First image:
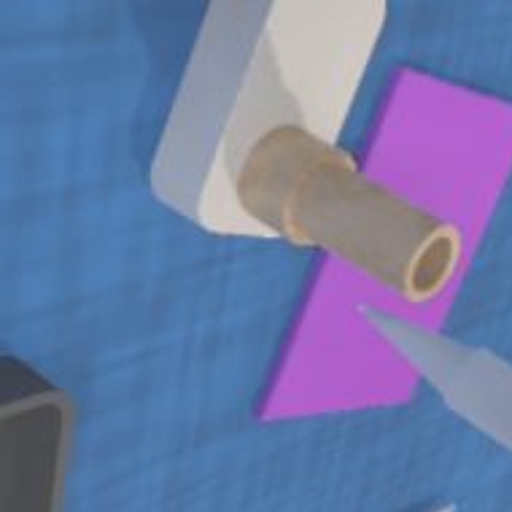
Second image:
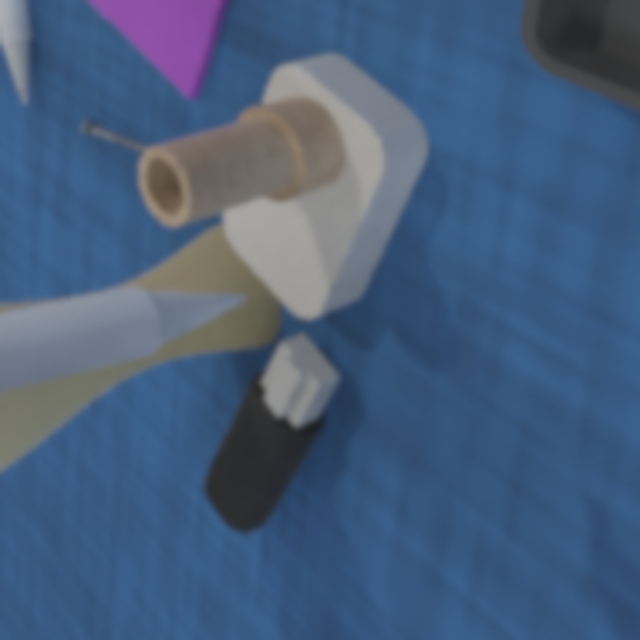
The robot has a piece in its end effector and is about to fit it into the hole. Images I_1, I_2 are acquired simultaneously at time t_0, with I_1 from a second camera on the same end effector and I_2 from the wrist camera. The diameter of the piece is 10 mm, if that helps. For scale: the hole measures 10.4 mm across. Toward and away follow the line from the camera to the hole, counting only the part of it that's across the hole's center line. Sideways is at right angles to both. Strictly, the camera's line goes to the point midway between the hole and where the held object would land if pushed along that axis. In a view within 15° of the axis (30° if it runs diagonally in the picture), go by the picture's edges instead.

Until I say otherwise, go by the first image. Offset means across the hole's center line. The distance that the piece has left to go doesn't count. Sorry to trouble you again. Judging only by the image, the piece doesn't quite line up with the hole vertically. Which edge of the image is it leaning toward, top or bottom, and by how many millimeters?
Bottom, 11.8 mm
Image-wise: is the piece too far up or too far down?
Too far down
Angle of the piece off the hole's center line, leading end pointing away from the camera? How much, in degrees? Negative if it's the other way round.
-6
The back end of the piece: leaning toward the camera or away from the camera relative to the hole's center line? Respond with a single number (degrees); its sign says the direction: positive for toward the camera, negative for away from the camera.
-6
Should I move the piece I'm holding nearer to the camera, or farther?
I should move it farther.
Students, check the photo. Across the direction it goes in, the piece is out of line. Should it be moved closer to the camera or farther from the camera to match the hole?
Farther
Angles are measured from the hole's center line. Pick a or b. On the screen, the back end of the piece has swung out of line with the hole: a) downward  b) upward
a
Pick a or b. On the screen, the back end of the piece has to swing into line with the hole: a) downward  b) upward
b
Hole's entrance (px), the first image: [434, 264]
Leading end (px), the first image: [360, 305]
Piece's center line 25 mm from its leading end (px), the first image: [493, 395]
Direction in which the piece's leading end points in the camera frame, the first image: [-0.81, -0.53, 0.26]
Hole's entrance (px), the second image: [162, 187]
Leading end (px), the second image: [243, 297]
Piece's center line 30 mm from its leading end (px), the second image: [84, 332]
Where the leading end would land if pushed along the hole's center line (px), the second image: [275, 285]
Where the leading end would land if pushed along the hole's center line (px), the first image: [326, 284]
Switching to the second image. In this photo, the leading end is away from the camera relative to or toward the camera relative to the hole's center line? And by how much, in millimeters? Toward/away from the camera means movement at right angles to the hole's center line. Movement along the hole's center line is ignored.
Toward, 19.5 mm
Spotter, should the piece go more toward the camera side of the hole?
No
